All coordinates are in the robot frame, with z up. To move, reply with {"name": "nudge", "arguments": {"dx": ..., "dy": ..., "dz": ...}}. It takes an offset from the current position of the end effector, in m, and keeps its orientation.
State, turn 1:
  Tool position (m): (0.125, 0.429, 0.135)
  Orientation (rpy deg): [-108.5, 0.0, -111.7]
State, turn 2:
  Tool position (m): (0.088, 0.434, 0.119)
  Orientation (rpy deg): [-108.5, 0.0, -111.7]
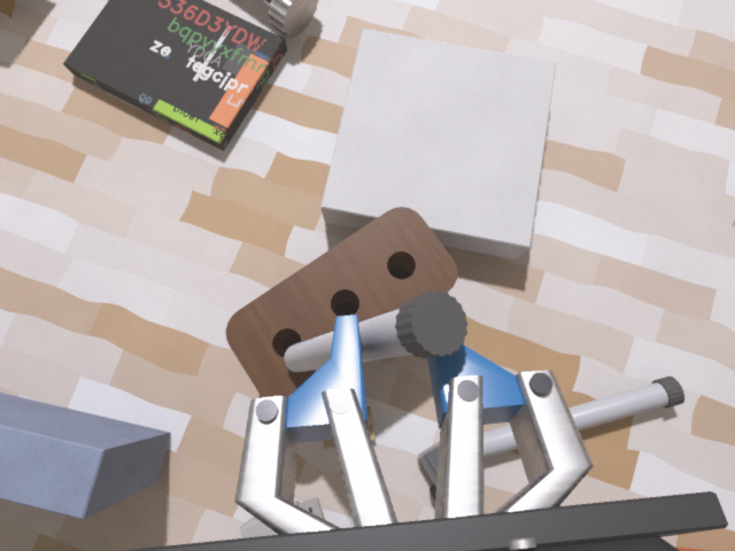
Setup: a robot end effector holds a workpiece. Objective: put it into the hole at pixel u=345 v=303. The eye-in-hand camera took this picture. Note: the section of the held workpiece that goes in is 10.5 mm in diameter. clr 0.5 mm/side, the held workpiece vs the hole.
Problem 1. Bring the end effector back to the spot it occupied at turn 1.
{"name": "nudge", "arguments": {"dx": 0.037, "dy": -0.005, "dz": 0.016}}
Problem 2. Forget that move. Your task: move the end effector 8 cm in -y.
{"name": "nudge", "arguments": {"dx": 0.000, "dy": -0.080, "dz": 0.000}}
